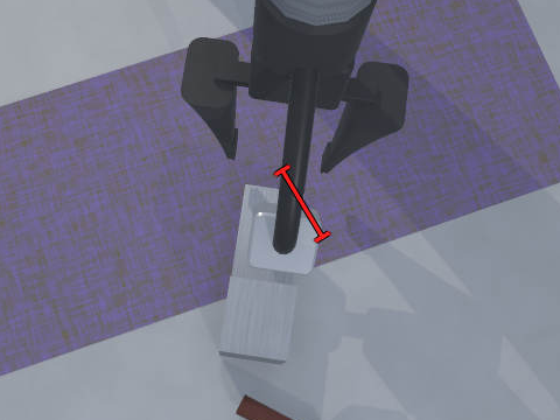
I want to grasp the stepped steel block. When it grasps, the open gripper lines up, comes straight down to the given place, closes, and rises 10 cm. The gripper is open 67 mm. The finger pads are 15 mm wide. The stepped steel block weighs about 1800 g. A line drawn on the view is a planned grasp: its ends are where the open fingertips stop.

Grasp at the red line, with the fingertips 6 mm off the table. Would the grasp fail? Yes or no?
Yes
